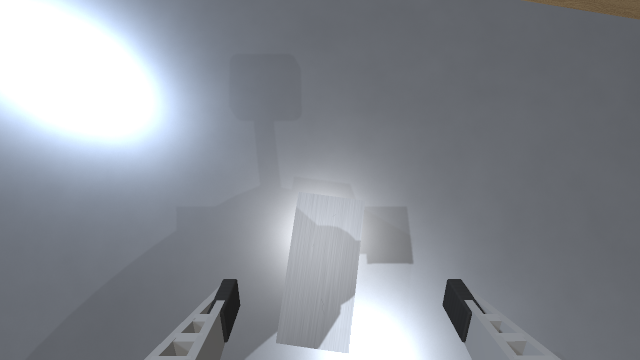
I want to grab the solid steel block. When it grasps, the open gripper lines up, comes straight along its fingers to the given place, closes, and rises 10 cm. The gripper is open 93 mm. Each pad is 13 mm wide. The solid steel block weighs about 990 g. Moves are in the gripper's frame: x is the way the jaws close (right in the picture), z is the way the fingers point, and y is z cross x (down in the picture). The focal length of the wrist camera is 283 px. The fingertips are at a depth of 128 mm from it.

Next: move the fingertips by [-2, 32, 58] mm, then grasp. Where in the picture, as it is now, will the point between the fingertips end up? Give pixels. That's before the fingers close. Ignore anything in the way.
[330, 269]

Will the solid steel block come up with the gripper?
Yes.

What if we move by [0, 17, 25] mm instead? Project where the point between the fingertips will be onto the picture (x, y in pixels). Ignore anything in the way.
[337, 284]

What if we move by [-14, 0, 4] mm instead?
[310, 286]
